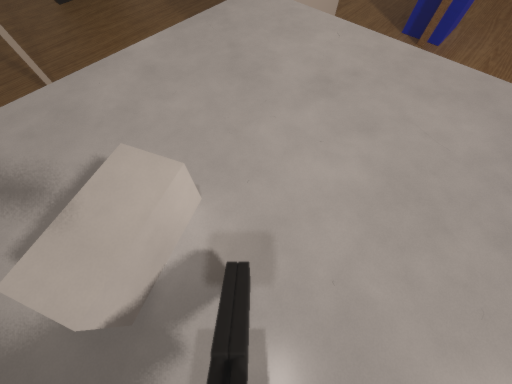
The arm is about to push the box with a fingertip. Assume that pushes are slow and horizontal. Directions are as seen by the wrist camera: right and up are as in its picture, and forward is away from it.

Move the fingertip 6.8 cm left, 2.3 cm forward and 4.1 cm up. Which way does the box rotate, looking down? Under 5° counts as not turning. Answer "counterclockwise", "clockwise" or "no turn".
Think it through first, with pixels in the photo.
The push goes from [238, 274] to [132, 194].
In the photo, it goes mostly left.
The center of mass is at [126, 231]. Projected to the push's height, it's at [132, 235].
The push's line passes above the center of mass.
Pushing left, above the center of mass, turns it counterclockwise.
Answer: counterclockwise

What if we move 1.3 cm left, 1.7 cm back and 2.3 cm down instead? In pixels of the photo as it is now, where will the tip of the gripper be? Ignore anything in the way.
[206, 340]
